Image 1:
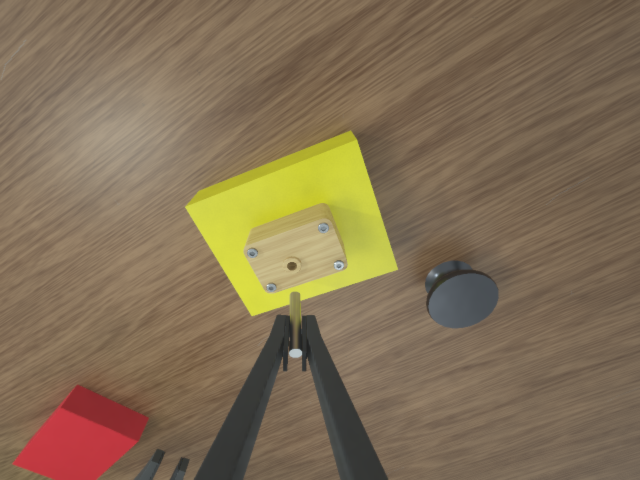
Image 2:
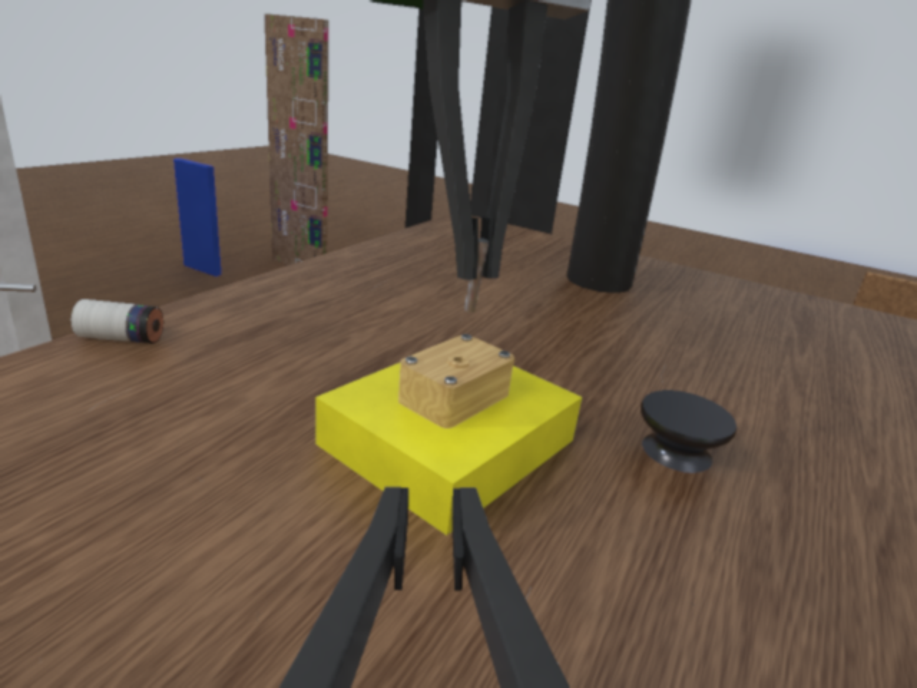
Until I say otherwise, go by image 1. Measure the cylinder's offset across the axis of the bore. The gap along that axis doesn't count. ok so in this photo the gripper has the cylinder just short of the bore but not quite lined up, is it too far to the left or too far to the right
too far to the right
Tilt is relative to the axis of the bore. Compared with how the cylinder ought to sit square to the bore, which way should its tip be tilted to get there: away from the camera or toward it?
Away from the camera
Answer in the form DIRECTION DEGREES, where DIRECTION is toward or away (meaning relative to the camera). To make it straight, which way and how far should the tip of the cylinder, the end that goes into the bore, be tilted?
away 4
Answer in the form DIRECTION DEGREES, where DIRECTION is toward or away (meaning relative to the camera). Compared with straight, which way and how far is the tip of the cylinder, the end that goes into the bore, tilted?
toward 4
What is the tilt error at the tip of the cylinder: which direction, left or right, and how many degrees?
Left, 3°
